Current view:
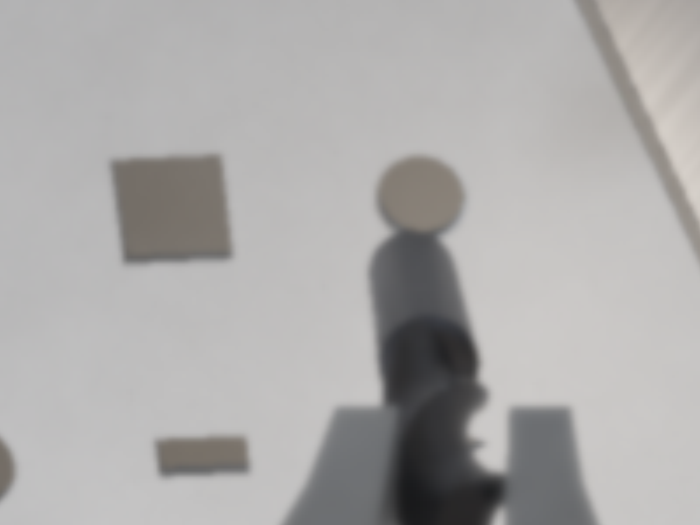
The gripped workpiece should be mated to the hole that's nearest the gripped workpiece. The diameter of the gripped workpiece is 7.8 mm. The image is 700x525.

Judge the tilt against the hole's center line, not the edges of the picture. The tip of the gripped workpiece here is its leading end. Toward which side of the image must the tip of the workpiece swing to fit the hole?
Right
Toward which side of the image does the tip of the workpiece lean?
Left
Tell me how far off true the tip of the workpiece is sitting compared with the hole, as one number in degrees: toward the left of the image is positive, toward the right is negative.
5°
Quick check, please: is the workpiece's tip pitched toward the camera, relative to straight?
No
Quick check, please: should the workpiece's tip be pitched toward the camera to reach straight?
Yes
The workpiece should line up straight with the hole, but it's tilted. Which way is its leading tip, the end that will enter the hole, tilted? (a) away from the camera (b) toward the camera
a
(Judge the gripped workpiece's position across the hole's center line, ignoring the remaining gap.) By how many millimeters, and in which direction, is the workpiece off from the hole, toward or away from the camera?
1 mm away from the camera
